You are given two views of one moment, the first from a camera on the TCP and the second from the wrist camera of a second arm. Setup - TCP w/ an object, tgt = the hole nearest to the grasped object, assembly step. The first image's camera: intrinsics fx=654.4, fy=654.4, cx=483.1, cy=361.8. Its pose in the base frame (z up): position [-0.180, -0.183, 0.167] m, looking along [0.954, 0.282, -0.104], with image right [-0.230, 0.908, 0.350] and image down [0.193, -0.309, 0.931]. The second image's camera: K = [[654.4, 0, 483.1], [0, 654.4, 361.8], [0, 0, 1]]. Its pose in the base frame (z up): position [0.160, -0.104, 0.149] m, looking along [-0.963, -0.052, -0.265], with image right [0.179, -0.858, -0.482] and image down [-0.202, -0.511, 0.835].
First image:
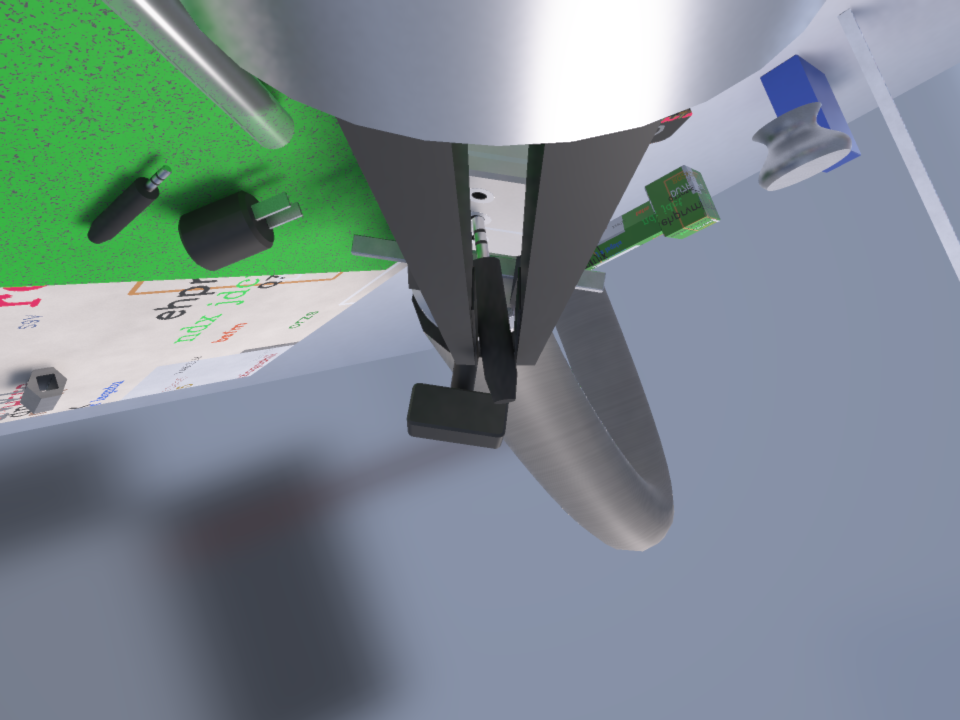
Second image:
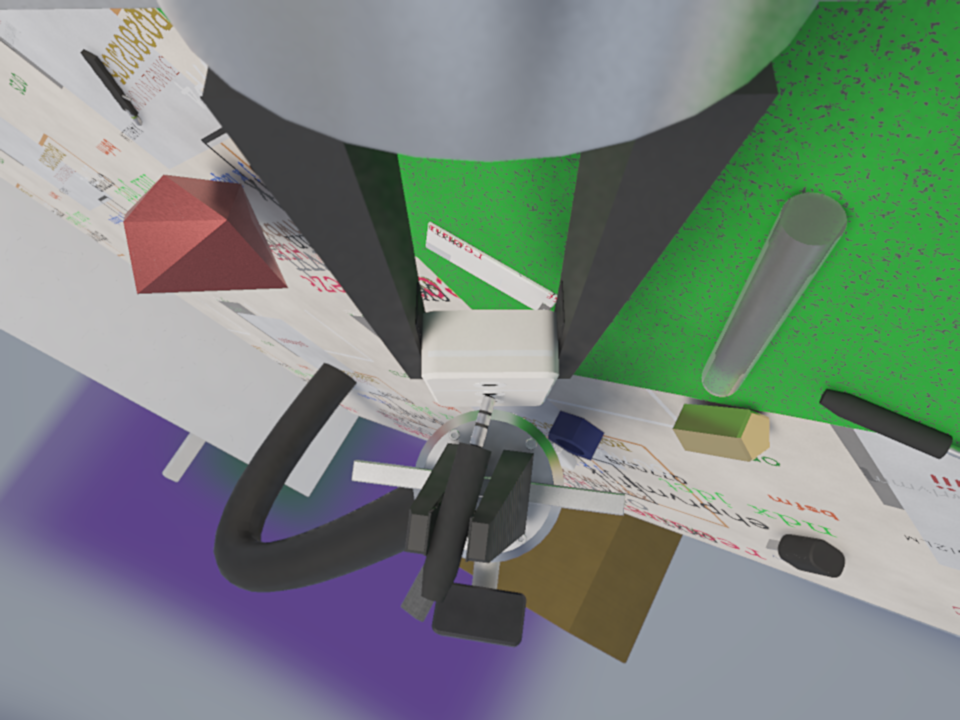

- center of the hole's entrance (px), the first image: (477, 218)
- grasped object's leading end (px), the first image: (477, 217)
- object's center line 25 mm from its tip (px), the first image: (489, 300)
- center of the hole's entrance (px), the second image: (490, 393)
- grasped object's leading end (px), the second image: (490, 396)
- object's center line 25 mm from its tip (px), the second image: (463, 487)
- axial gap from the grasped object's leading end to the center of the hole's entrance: 0.4 mm
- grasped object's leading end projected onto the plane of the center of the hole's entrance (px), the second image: (490, 394)
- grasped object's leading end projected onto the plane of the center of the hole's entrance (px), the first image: (477, 216)

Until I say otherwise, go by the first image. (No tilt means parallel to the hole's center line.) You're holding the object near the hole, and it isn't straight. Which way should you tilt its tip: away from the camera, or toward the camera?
toward

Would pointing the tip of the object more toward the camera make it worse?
No

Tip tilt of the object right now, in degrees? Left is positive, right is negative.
+16°

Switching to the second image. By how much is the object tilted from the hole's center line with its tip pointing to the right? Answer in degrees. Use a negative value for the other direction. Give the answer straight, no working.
16

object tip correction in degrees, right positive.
-16

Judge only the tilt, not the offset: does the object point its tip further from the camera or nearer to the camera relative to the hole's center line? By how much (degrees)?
1° nearer

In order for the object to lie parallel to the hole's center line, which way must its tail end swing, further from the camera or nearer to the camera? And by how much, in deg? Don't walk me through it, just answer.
1° nearer
